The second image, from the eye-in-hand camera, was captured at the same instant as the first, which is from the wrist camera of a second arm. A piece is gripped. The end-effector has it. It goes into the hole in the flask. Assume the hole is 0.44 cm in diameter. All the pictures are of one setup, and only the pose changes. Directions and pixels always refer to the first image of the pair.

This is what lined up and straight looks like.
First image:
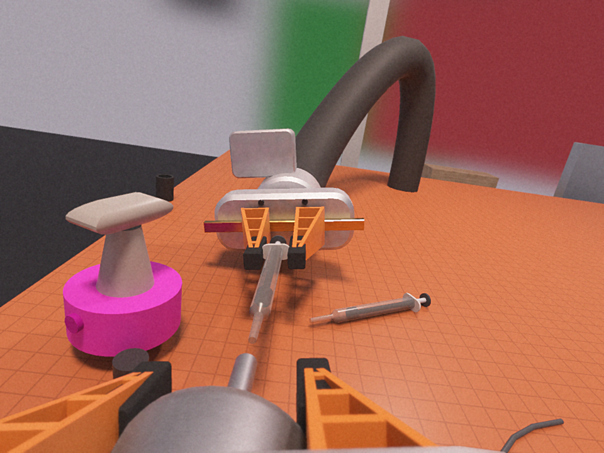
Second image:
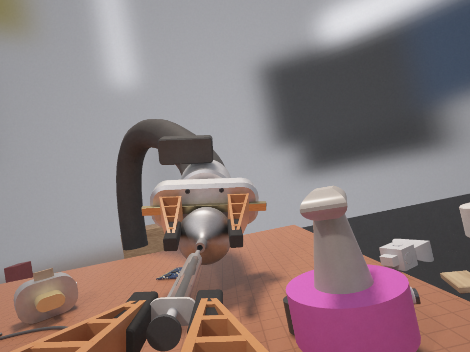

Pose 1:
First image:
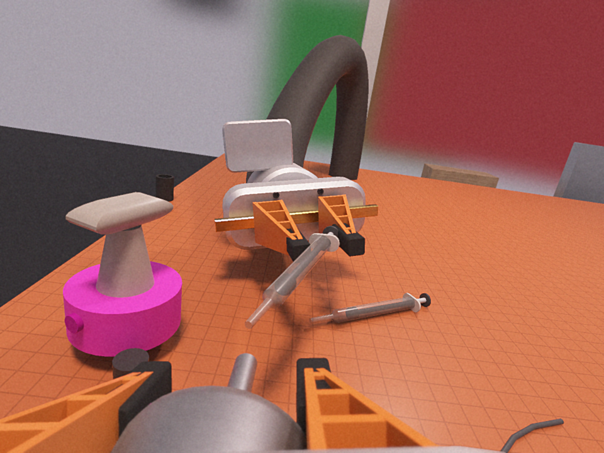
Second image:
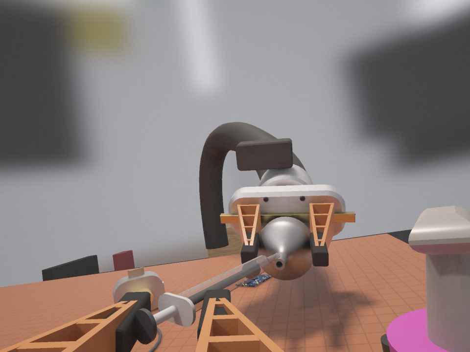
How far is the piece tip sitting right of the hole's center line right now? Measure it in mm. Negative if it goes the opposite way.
-3.0
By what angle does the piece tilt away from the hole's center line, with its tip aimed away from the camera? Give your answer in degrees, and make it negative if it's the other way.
6
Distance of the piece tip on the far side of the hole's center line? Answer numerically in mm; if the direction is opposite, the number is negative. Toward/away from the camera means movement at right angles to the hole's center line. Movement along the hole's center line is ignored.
-8.2
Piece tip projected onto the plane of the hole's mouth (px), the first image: (243, 341)
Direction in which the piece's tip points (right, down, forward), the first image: [-0.36, 0.29, -0.89]

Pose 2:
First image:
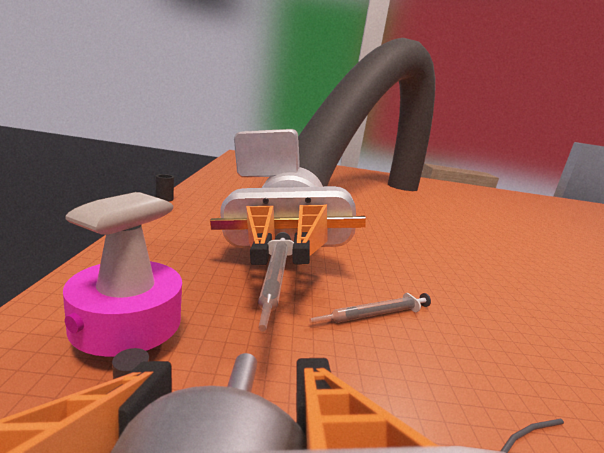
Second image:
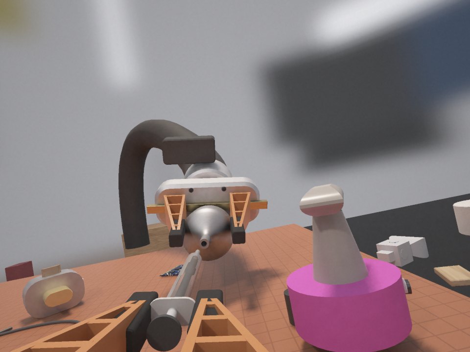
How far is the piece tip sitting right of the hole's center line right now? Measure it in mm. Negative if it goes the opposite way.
2.7
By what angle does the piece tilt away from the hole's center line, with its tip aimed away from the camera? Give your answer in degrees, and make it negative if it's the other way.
0
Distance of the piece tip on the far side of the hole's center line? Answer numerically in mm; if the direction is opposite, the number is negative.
0.1
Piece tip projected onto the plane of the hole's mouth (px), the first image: (253, 364)
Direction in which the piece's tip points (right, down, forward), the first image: [-0.03, 0.30, -0.95]

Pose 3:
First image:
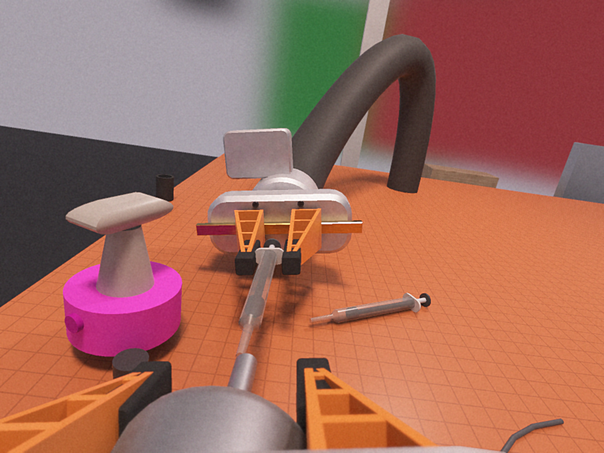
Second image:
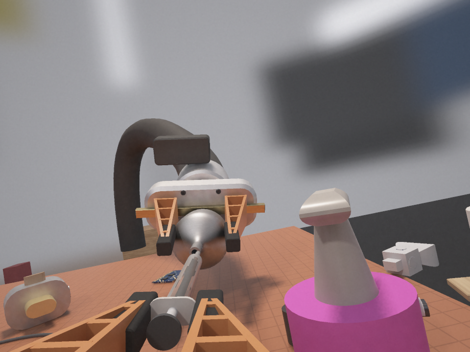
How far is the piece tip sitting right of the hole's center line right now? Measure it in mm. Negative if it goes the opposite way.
-2.7
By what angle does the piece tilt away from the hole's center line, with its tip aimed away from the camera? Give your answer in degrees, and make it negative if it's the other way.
1
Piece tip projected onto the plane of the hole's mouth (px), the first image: (238, 362)
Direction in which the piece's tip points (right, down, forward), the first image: [-0.03, 0.31, -0.95]

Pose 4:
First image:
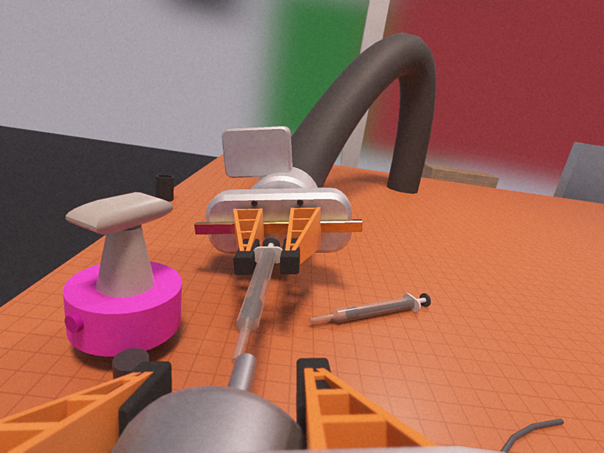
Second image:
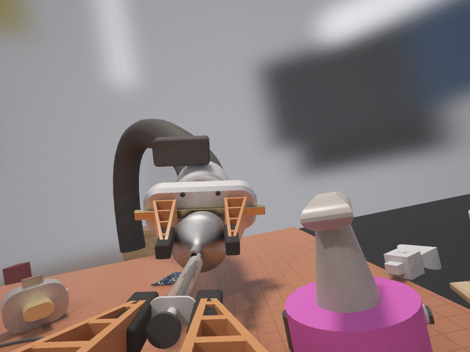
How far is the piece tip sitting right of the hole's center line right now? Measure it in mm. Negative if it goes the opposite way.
-3.6
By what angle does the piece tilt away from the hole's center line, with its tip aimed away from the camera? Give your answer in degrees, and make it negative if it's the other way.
2
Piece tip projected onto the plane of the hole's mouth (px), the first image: (235, 362)
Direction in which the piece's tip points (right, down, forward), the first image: [-0.04, 0.33, -0.94]

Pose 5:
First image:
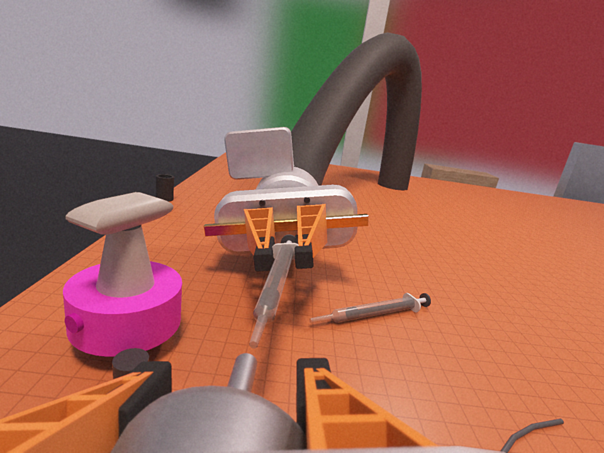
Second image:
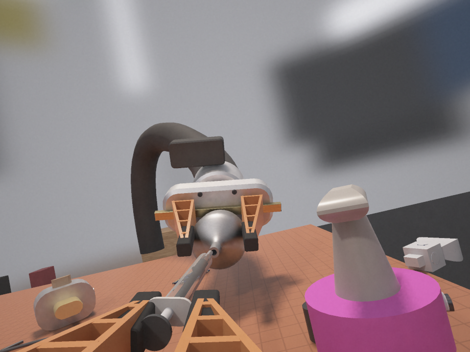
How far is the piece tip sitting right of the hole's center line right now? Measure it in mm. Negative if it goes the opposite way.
0.9
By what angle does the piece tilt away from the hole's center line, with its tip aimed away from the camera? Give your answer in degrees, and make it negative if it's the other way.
1
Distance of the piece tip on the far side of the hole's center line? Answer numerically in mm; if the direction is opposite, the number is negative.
-2.2
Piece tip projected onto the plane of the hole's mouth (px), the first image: (250, 358)
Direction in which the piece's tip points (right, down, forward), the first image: [-0.09, 0.31, -0.95]
